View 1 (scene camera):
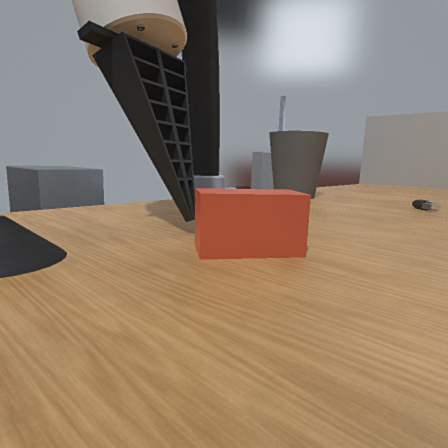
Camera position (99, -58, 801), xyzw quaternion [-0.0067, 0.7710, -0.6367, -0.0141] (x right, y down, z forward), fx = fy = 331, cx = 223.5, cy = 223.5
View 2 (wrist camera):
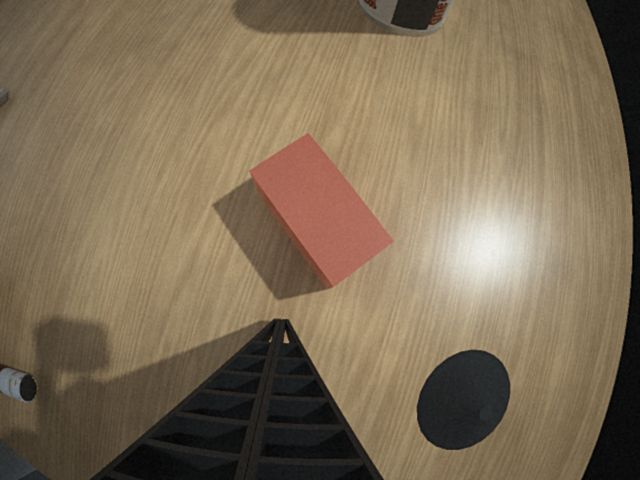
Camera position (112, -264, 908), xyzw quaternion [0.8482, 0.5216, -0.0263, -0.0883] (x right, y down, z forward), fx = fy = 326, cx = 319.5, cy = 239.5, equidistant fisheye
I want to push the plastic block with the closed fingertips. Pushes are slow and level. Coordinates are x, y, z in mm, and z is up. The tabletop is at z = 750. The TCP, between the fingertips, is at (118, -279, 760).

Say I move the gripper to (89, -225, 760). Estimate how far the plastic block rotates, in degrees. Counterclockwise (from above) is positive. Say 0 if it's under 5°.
50
